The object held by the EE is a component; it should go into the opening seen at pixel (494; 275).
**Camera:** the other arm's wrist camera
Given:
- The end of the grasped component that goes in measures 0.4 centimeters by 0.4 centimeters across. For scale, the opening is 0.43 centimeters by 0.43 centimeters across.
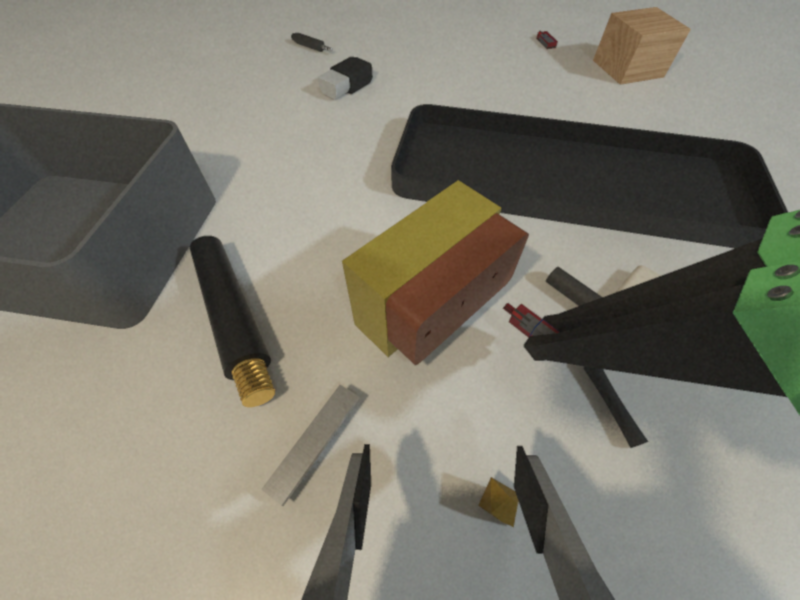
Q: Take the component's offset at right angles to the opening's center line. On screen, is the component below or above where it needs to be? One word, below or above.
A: below

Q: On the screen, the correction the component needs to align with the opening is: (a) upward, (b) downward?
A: (a) upward

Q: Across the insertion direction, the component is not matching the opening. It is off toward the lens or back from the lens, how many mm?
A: Back from the lens, 11.0 mm.
